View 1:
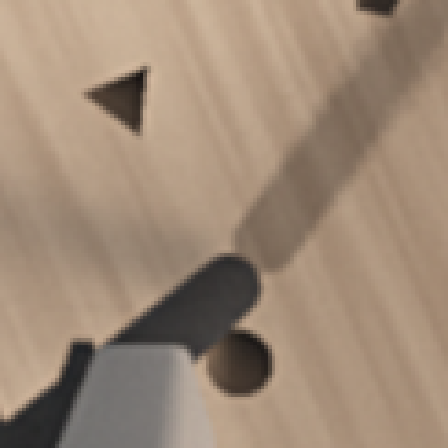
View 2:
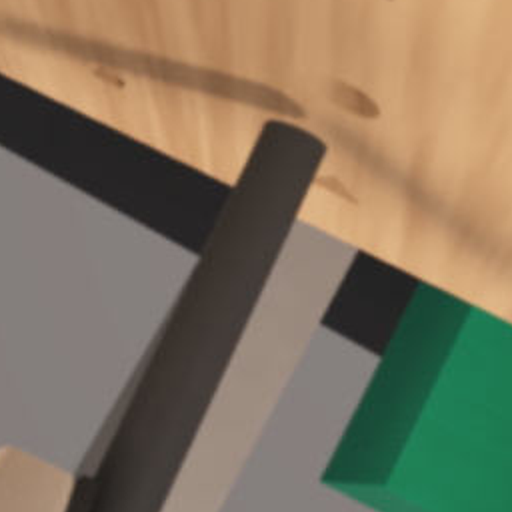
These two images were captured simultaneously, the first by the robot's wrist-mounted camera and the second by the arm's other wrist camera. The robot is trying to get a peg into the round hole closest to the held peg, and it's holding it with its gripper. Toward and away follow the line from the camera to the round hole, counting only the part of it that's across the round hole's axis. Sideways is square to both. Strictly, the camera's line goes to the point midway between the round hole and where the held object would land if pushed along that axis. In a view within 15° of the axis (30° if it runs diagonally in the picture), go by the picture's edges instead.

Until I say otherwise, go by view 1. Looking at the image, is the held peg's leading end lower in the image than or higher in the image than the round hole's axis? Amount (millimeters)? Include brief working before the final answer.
Tip at [229, 286], round hole at [239, 363]
Gap along the axis ≈ 2.5 mm
Pushed straight in, it lands at [238, 277]
Its miss has a component of 85.4 px toward the top of the picture
Scale that way ≈ 11.94 px/mm
Offset = 85.4 / 11.94 = 7.2 mm
Final answer: Higher, 7.2 mm
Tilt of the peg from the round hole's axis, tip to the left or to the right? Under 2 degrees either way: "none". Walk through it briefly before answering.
Tip at [229, 286]
10 mm back along its center line: [183, 325]
If it were straight, that would be at [193, 323]
The difference has a component of 9.8 px to the left
At about 13.2 px/mm, that's 9.8 / 13.2 = 0.7 mm
Its rear end leans asin(0.7 / 10) = 4° that way, so its tip points to the right
Final answer: Right
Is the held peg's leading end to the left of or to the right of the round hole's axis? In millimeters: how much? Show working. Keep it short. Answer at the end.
Tip at [229, 286], round hole at [239, 363]
Gap along the axis ≈ 2.5 mm
Pushed straight in, it lands at [238, 277]
Its miss has a component of 0.6 px to the left
Scale that way ≈ 12.02 px/mm
Offset = 0.6 / 12.02 = 0.0 mm
Final answer: 0.0 mm
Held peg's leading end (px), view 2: [296, 136]
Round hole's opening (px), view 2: [346, 97]
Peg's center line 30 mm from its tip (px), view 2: [123, 502]
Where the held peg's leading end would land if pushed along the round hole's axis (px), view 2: [311, 110]
